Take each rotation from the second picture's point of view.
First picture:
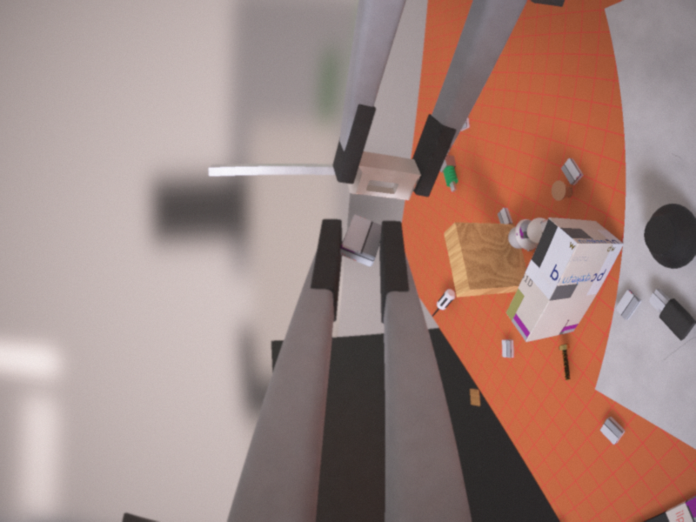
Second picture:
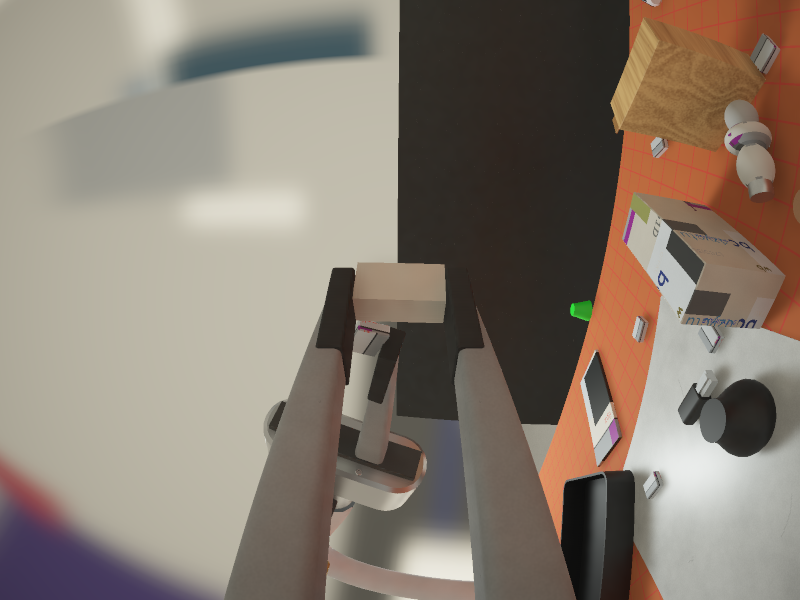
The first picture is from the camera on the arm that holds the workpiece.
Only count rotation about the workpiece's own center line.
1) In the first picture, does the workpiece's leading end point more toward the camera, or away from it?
away
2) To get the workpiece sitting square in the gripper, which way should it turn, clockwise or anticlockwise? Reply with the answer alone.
clockwise
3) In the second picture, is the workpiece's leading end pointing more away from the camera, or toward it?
toward
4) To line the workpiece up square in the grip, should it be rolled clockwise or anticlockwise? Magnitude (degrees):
clockwise, 15 degrees
